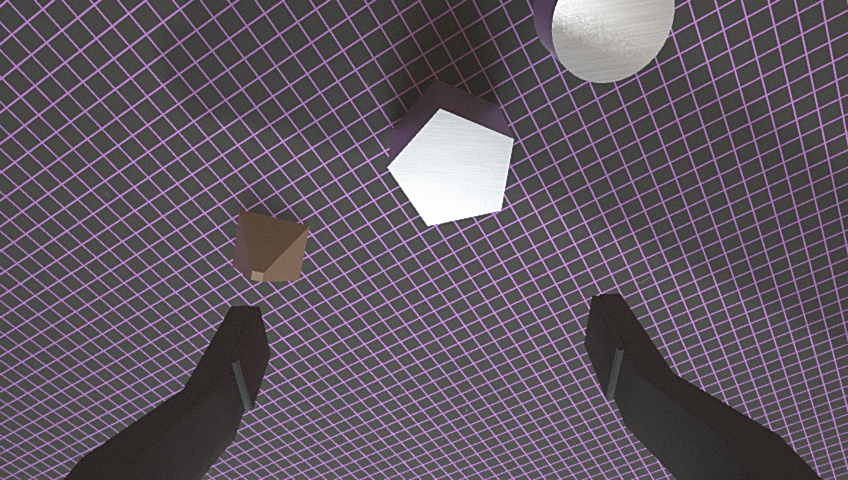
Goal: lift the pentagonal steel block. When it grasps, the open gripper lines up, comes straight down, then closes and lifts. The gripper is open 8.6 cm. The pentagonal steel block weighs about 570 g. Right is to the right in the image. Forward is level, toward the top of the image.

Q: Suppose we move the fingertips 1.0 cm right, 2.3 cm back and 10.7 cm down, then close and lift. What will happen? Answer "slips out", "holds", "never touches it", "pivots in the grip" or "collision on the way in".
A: slips out

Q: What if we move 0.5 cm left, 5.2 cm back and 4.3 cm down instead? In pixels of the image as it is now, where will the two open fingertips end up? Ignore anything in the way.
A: (299, 358) and (521, 351)

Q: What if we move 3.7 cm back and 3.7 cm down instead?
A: (305, 341) and (542, 333)
